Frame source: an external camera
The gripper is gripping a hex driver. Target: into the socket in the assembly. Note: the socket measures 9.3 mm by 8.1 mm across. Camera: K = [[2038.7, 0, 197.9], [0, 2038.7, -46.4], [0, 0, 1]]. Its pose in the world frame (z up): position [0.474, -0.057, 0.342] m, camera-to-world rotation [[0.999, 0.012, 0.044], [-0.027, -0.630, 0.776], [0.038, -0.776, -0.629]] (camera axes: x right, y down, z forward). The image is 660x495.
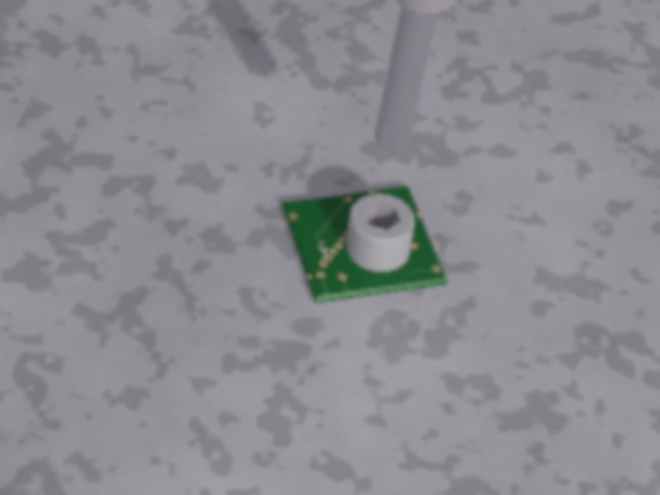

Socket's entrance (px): [382, 216]
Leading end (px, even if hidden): [390, 142]
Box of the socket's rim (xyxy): [364, 203, 400, 229]
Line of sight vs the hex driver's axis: 43°
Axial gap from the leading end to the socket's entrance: 24.3 mm
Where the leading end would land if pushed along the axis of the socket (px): [381, 213]
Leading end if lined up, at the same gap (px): [392, 145]
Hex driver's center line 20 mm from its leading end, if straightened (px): [399, 80]

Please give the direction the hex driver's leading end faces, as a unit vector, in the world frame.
[-0.04, 0.06, -1.00]

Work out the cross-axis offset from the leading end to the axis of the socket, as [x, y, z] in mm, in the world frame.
[0.2, -1.1, 0.0]

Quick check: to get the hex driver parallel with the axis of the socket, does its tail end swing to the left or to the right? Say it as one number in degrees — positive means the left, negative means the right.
3

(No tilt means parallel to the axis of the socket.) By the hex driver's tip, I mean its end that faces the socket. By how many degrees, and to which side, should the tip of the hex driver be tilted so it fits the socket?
3° to the right

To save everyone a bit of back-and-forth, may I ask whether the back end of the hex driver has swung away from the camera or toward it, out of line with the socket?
Toward

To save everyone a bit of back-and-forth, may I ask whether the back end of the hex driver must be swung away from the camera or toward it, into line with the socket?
Away

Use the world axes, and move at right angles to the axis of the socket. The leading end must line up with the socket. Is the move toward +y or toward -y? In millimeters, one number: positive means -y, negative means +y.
1.1

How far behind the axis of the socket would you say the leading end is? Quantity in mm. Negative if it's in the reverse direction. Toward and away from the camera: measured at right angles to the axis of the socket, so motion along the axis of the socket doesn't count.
1.0

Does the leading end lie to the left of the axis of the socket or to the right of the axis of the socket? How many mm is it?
Left, 0.4 mm
